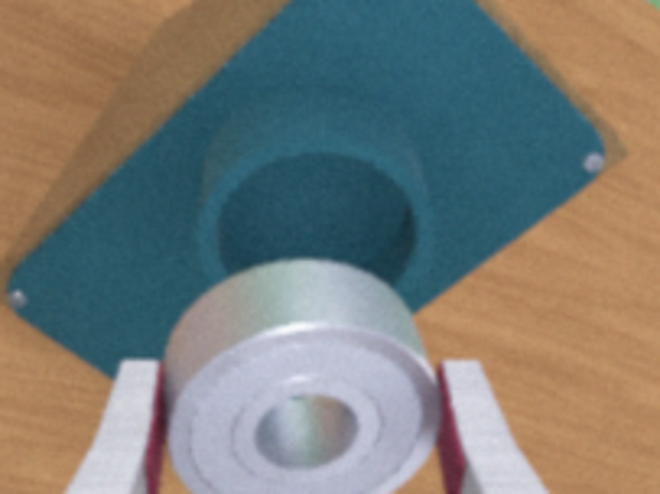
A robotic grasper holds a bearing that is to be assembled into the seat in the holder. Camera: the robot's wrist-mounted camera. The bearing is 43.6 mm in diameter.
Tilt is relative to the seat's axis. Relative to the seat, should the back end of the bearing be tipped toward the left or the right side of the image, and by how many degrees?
Toward the left side, 7 degrees
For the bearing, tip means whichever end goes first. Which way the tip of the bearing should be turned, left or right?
It should be turned to the right.
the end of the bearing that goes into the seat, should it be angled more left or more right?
right
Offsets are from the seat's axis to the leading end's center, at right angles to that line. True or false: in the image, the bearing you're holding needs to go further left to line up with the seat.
False
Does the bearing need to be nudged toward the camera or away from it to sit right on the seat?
Away from it
